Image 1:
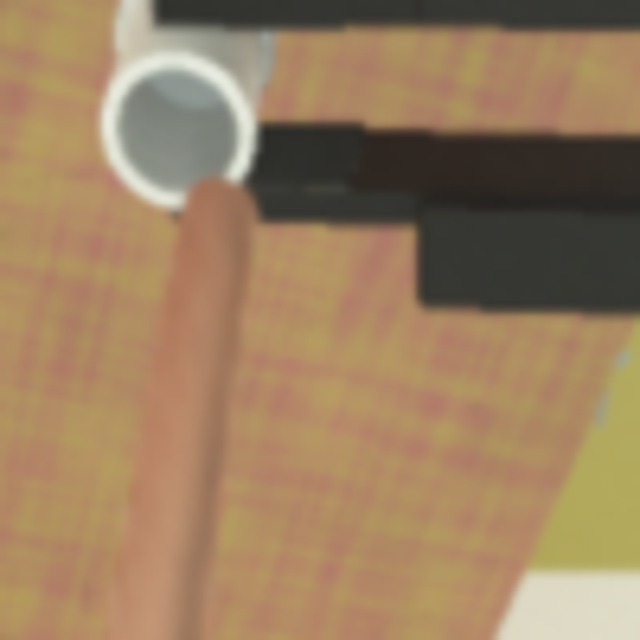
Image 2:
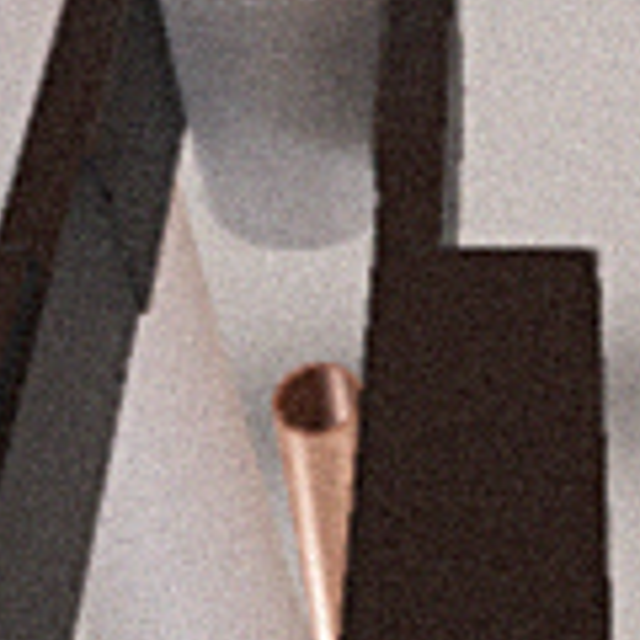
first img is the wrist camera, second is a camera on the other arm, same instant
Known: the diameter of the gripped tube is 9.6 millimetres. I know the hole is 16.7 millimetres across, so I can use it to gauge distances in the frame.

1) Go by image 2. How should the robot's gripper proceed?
Move the gripped tube 7.1 mm away from the camera. Then slide it straight in.
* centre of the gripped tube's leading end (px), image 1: [219, 215]
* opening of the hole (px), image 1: [178, 132]
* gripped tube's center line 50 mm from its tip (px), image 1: [188, 419]
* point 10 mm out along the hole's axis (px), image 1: [172, 164]
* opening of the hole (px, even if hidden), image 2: [306, 172]
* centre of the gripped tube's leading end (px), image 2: [317, 398]
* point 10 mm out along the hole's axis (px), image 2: [315, 240]
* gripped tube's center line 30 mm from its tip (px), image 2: [339, 548]
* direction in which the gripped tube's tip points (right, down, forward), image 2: [0.01, -0.74, -0.67]
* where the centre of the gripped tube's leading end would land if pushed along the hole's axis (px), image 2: [290, 229]
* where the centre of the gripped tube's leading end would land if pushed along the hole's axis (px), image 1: [232, 127]
